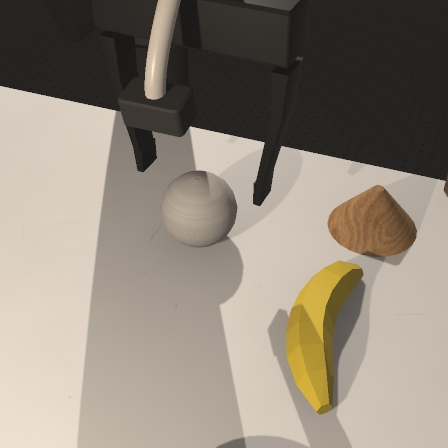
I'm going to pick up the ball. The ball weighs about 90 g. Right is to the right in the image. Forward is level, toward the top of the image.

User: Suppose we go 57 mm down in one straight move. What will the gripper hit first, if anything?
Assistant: Nothing
